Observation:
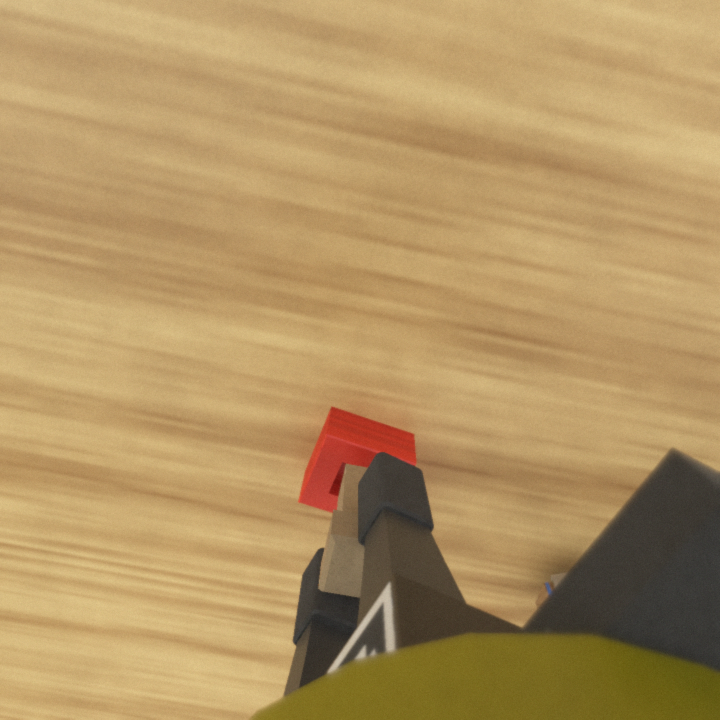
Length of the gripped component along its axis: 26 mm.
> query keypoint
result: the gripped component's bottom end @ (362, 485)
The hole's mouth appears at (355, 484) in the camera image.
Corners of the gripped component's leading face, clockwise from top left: (346, 463), (388, 471), (379, 506), (338, 498)
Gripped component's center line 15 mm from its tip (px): (361, 530)
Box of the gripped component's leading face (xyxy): [338, 463, 388, 506]
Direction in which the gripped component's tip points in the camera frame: [0.02, -0.38, 0.92]
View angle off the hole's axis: 41°

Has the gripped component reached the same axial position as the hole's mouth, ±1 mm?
No
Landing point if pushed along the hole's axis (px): (363, 470)

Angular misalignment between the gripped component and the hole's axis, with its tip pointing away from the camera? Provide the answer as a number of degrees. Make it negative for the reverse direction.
5

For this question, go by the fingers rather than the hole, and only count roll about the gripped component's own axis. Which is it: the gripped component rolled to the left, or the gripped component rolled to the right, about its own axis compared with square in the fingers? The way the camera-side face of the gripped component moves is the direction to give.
Left

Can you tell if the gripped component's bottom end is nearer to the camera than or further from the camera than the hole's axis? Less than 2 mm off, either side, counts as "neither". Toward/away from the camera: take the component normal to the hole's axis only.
Nearer

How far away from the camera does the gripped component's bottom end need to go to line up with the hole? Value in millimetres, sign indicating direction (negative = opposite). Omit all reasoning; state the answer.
4.4

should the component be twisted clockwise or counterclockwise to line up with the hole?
clockwise
